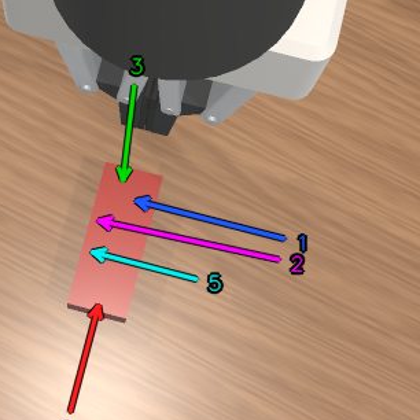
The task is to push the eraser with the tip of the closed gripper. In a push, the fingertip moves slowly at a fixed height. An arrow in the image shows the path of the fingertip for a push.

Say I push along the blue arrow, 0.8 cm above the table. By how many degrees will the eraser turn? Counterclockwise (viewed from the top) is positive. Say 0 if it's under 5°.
30
